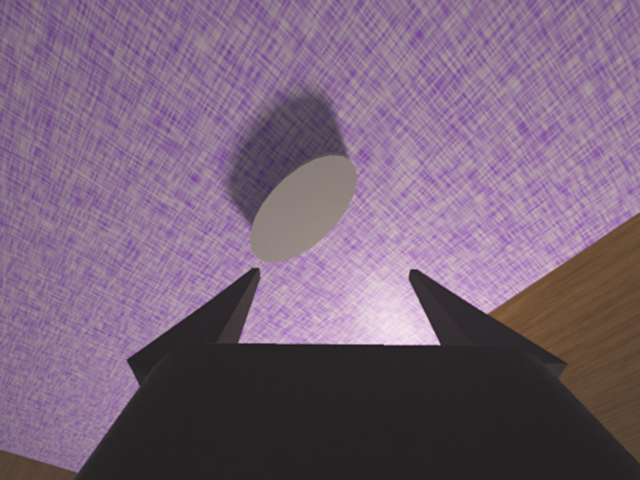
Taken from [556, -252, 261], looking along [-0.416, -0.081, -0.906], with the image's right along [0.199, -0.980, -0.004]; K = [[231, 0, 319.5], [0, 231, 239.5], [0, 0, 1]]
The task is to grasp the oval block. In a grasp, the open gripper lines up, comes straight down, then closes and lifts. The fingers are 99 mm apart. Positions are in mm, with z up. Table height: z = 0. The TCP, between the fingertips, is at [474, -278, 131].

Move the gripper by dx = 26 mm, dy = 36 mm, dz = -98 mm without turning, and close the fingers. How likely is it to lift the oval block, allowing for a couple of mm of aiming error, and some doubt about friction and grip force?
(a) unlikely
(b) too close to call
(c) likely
a

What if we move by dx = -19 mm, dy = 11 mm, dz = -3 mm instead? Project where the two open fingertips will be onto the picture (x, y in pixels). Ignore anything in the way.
[242, 289] and [382, 291]

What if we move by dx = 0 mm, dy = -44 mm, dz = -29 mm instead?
[323, 261] and [448, 262]
